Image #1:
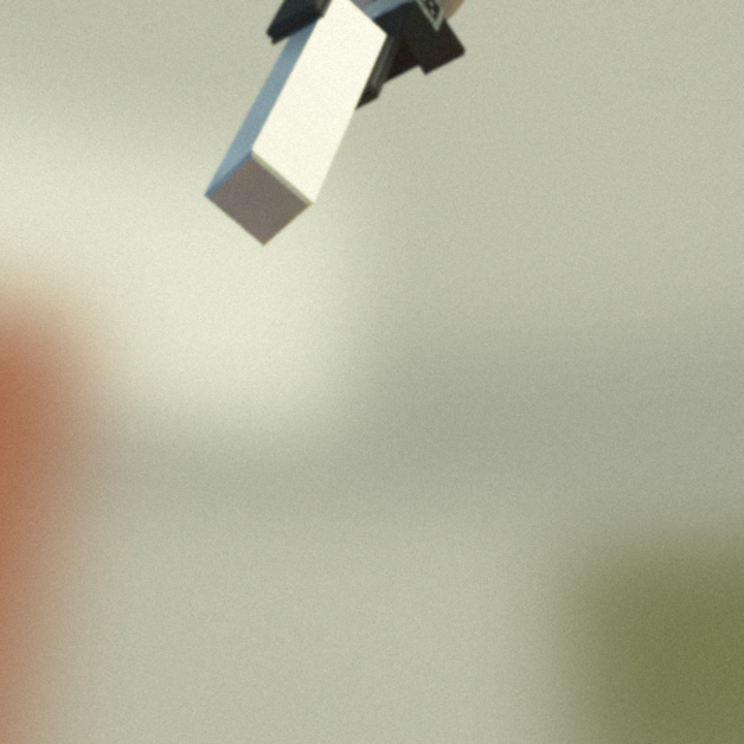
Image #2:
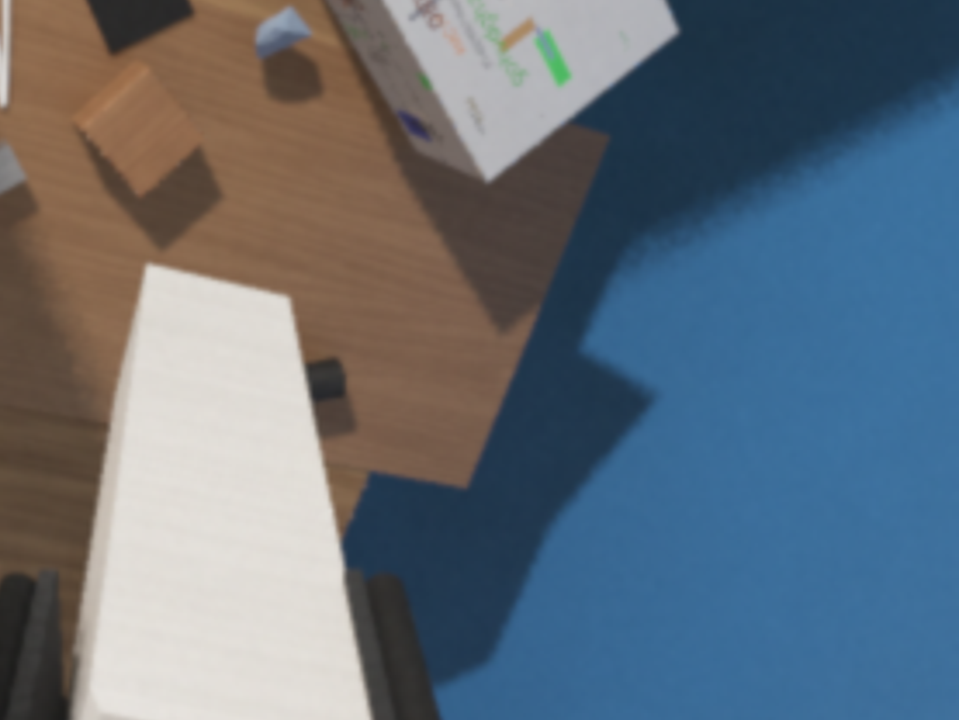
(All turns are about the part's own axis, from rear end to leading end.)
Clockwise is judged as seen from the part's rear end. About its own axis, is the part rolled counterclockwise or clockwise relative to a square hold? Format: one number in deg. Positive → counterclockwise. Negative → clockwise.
-14
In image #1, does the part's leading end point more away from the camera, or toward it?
Toward
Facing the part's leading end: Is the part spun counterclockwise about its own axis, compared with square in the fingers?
Yes
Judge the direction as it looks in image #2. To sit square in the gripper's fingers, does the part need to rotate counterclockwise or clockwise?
Counterclockwise
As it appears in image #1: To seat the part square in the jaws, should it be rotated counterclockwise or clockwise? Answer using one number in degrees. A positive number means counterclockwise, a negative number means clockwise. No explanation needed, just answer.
-14
